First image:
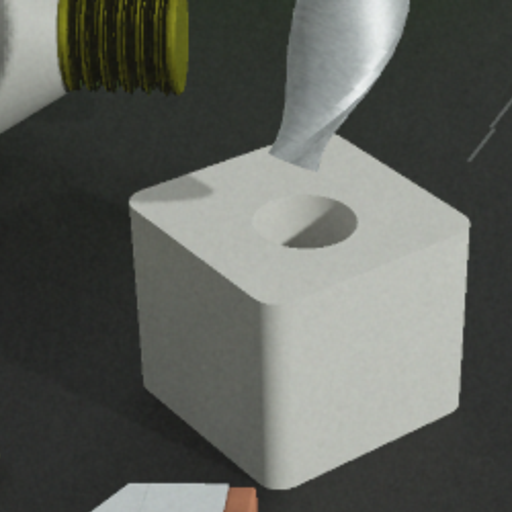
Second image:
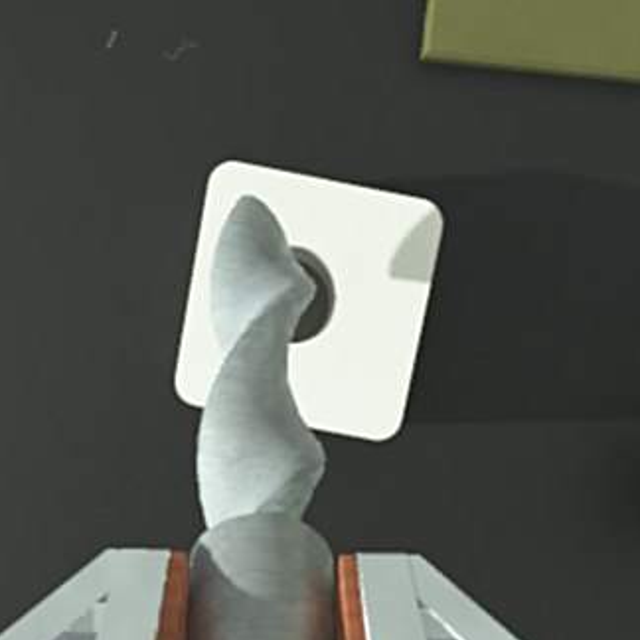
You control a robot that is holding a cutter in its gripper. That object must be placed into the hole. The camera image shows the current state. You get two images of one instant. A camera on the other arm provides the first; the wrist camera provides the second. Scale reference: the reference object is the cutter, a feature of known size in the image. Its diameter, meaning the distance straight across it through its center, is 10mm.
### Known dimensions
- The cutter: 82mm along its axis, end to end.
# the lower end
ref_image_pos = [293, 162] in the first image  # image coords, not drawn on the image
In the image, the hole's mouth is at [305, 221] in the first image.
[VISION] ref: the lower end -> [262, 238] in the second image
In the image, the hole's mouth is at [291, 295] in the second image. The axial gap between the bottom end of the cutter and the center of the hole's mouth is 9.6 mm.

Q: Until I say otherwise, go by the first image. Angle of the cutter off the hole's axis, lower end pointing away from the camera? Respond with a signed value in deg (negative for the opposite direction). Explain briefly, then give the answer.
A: If it were straight, the cutter would be seen about 61° from end-on
It's seen about 87° from end-on
Its back end leans 87 - 61 = 26° away from the camera, so its lower end points toward the camera
Answer: -26

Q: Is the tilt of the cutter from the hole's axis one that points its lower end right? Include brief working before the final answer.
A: Lower end at [293, 162]
10 mm back along its center line: [333, 58]
If it were straight, that would be at [292, 60]
The difference has a component of 41.3 px right
At about 11.18 px/mm, that's 41.3 / 11.18 = 3.7 mm
Its back end leans asin(3.7 / 10) = 22° that way, so its lower end points left
Answer: no

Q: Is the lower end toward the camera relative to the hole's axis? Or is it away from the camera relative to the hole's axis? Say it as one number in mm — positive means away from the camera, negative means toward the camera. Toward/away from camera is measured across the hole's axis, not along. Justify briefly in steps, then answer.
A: Lower end at [293, 162], hole at [305, 221]
Gap along the axis ≈ 9.6 mm
Pushed straight in, it lands at [294, 252]
Its miss has a component of 30.9 px toward the camera
Scale that way ≈ 5.39 px/mm
Offset = 30.9 / 5.39 = 5.7 mm
Answer: -5.7
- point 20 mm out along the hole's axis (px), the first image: [304, 28]
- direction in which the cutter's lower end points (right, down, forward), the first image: [-0.38, 0.90, 0.21]
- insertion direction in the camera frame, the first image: [-0.05, 0.76, 0.65]
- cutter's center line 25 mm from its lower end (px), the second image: [262, 388]
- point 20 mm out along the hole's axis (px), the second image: [296, 285]
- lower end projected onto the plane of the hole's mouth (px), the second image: [263, 247]
